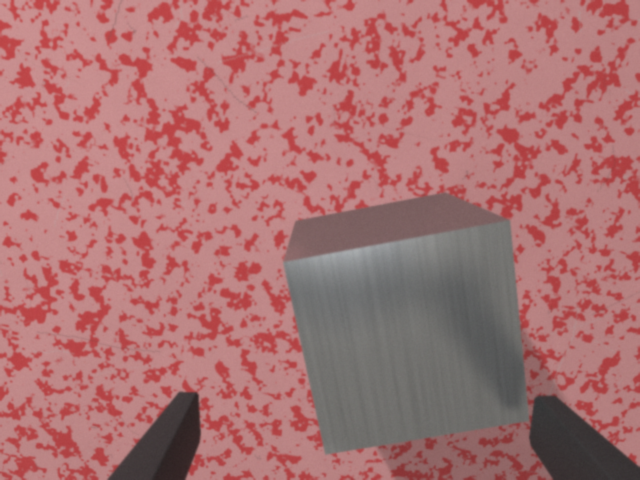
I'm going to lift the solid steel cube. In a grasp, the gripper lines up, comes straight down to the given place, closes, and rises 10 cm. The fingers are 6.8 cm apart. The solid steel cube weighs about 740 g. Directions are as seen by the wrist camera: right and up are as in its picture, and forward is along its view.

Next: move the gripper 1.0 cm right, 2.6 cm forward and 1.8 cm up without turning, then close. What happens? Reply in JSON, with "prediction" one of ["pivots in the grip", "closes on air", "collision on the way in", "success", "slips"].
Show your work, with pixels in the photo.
Open fingertips: [264, 305] and [520, 308]
Their height above the table: 2.1 cm
Way in: clear.
The fingers overlap it by 2.5 cm from their tips.
Width at the pads: 4.8 cm
Once gripped, the pads press on it about 10° from head-on.
Weight: about 740 g
Center of mass: [393, 304], 0.1 cm horizontally from the middle of where it's gripped
The pads can hold that.
Answer: {"prediction": "success"}
